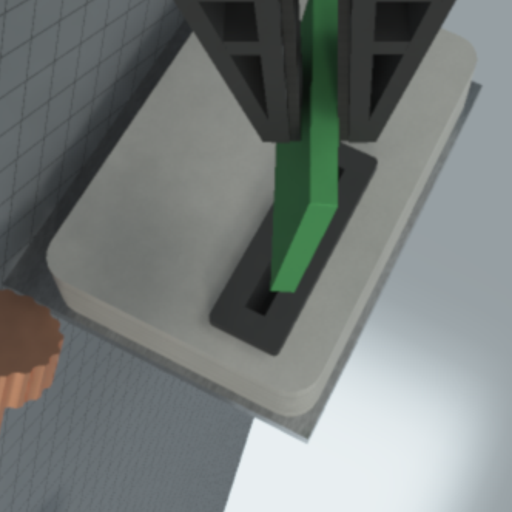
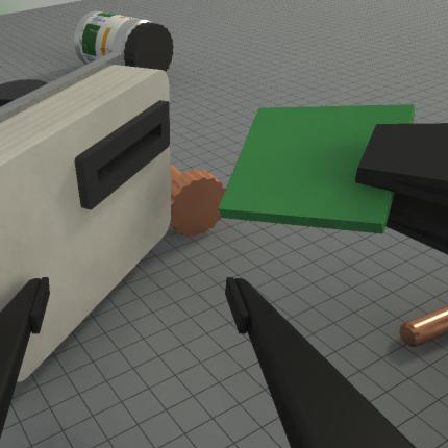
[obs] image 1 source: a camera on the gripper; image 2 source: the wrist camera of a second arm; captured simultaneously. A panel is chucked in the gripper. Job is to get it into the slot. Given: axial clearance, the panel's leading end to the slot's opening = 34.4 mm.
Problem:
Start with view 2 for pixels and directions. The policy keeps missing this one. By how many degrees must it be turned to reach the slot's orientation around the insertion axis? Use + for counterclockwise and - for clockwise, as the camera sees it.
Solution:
-26°
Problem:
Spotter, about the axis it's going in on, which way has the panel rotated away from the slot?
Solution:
Counterclockwise
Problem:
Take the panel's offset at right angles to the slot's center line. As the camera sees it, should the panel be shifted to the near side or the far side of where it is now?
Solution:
the near side
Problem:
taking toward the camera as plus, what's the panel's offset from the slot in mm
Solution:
-6.0 mm
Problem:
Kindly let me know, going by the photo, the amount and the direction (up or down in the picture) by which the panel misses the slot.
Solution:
Up, 3.5 mm
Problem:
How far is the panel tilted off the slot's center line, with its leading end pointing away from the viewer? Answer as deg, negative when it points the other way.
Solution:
4
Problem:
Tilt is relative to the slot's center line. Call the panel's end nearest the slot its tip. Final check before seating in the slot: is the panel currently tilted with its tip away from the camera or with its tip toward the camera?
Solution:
It is tilted with its tip 4° away from the camera.
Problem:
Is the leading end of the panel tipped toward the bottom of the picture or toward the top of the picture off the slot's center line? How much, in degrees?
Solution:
Down, 8°
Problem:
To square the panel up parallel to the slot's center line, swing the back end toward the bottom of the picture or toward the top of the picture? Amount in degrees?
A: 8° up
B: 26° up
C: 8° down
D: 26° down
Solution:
C
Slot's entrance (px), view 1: (296, 235)
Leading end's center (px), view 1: (285, 192)
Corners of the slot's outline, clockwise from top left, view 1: (326, 160), (345, 169), (264, 316), (244, 306)
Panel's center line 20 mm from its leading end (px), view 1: (301, 149)
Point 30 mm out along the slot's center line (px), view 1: (299, 173)
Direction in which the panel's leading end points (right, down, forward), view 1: [-0.17, 0.43, 0.89]
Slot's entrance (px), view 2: (132, 152)
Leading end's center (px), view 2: (240, 161)
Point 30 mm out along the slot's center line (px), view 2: (217, 169)
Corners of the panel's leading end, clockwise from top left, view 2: (258, 107), (261, 118), (221, 217), (217, 208)
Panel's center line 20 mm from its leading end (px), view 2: (307, 163)
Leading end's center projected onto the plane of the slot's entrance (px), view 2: (142, 142)
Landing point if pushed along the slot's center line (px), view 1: (283, 262)
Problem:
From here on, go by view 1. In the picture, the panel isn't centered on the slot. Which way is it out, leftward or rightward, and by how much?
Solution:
Leftward, 2.7 mm
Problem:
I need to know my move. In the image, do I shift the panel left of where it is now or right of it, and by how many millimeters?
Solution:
Right of it, 2.7 mm
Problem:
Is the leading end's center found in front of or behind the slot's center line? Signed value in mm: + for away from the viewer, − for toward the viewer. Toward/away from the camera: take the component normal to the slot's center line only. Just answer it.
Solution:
-6.5
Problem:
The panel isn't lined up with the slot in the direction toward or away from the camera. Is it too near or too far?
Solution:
Too near
